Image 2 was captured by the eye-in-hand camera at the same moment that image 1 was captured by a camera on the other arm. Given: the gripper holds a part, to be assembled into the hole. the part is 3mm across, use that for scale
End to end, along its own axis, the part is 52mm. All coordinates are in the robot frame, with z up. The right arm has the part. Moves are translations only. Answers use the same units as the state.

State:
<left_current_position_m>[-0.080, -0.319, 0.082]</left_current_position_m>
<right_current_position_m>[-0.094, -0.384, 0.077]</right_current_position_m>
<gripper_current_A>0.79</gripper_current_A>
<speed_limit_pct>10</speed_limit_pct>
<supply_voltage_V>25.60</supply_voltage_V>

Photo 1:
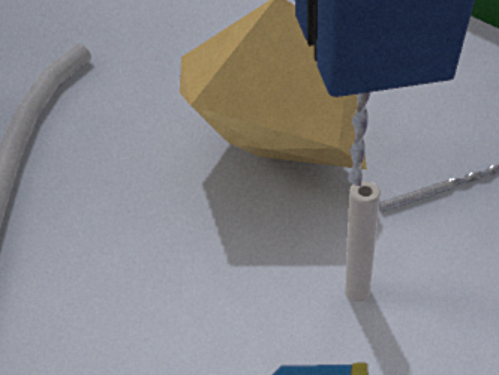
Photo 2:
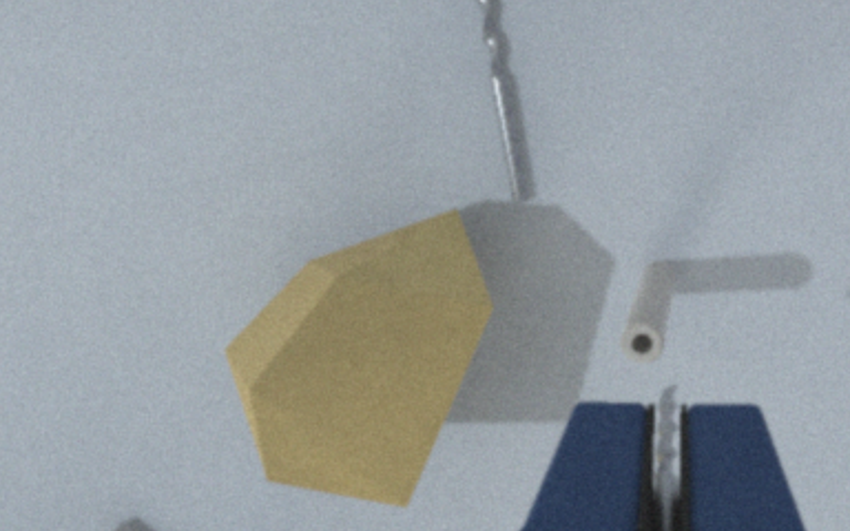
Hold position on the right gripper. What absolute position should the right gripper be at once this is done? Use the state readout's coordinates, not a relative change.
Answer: [-0.094, -0.384, 0.077]
